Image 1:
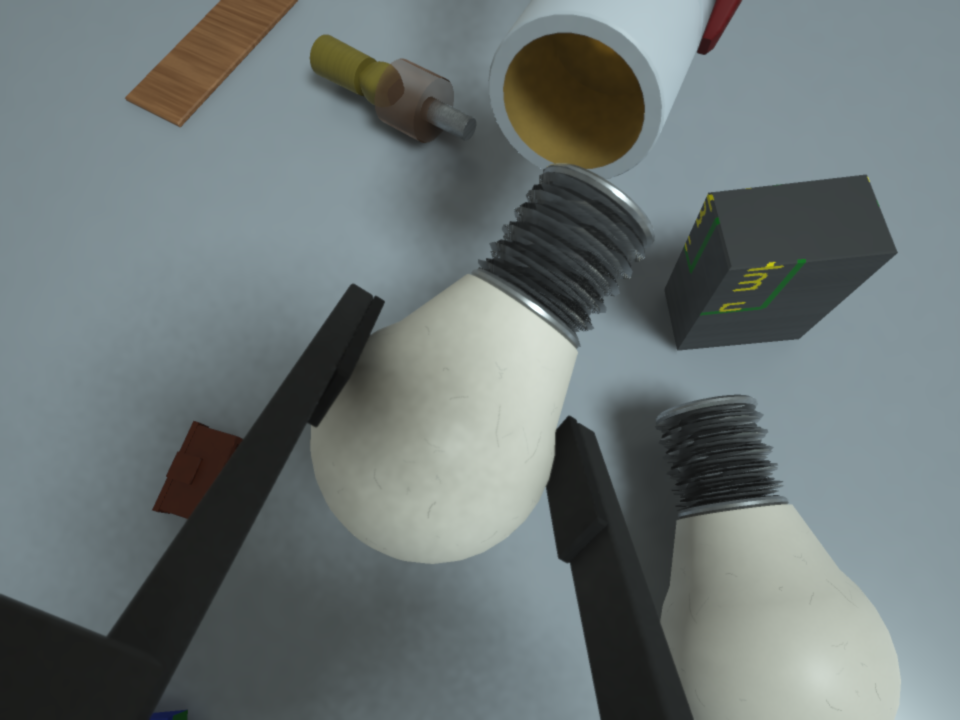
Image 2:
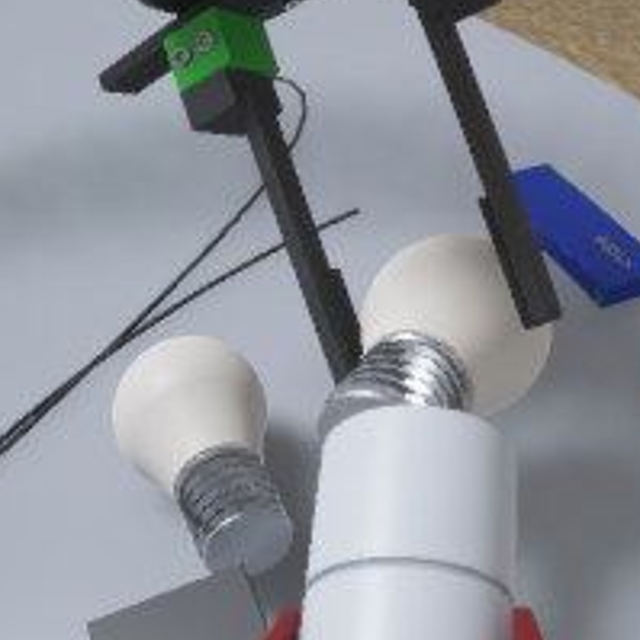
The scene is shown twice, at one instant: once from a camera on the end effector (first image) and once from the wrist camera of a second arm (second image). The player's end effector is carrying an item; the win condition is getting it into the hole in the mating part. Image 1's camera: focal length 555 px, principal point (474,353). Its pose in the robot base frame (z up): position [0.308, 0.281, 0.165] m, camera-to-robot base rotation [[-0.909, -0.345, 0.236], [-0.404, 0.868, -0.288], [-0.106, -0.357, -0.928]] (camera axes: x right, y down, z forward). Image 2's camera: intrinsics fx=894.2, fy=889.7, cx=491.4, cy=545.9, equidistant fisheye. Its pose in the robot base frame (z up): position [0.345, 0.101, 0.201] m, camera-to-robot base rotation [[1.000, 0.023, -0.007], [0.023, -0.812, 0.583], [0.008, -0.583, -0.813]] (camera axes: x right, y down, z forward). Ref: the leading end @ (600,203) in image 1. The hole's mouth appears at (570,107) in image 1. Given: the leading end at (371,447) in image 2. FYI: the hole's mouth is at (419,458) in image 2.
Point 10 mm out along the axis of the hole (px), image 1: (551,141)
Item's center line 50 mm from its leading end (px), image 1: (449,415)
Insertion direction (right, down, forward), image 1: [0.42, -0.79, 0.45]
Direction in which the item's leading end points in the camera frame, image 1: [0.58, -0.81, -0.01]
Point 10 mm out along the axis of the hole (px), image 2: (423,411)
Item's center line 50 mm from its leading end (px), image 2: (450,336)
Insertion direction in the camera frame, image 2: [-0.02, 0.90, -0.43]
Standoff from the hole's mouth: 9 mm
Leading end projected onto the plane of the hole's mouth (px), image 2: (367,489)
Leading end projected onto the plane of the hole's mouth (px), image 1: (614,172)
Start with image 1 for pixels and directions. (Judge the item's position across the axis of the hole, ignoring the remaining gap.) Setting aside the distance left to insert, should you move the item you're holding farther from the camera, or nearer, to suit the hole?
Nearer
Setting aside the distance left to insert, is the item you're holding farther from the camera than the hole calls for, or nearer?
Farther
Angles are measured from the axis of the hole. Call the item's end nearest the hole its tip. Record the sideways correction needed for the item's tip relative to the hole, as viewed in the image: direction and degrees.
Left, 8.2°
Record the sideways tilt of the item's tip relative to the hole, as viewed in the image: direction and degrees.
Right, 8.2°
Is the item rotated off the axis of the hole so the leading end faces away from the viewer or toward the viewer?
Toward
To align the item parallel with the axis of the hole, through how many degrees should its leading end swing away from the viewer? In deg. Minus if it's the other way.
26.8
